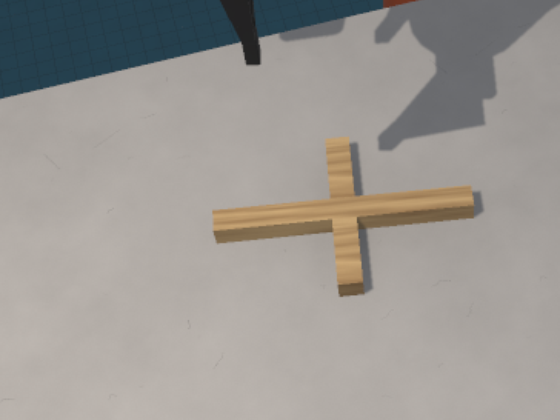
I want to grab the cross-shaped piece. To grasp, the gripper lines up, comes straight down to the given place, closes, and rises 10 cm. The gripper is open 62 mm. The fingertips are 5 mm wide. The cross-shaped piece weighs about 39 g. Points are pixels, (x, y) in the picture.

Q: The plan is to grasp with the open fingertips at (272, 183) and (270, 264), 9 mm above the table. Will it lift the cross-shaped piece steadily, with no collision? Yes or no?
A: Yes
